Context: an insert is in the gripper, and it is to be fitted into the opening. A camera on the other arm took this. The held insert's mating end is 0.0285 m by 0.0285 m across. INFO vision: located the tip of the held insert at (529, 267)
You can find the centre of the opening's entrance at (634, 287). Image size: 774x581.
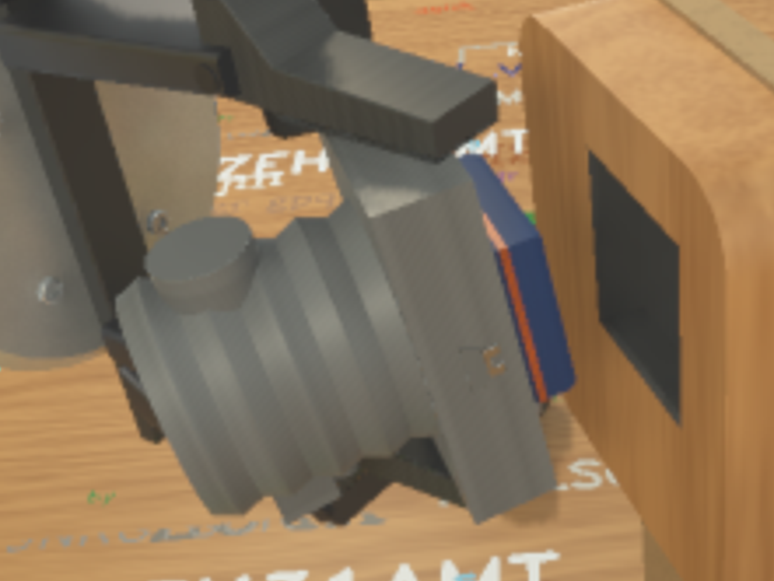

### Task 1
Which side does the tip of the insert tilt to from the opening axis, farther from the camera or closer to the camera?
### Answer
closer
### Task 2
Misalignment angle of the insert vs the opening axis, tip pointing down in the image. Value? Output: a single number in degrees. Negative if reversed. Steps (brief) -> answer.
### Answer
Tip at (529, 267)
50 mm back along its center line: (225, 387)
If it were straight, that would be at (213, 355)
The difference has a component of 33.3 px down in the image
At about 6.75 px/mm, that's 33.3 / 6.75 = 4.9 mm
Its back end leans asin(4.9 / 50) = 6° that way, so its tip points up in the image
So: -6
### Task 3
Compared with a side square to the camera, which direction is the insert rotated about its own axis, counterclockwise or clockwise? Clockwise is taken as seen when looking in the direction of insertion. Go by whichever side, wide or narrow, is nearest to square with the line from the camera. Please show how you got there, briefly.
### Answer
Across its tip, its midline runs from (510, 192) to (546, 334)
Square to the camera, that would run from (497, 183) to (560, 348)
So it's rolled about 35° clockwise
So: clockwise
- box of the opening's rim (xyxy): [590, 154, 679, 422]
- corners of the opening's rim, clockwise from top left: (590, 154), (675, 248), (679, 422), (600, 319)
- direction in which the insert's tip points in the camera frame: [0.92, -0.38, 0.09]
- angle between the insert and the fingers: 56 deg
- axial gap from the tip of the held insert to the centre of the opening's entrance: 15.1 mm
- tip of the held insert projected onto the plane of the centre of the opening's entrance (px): (618, 241)
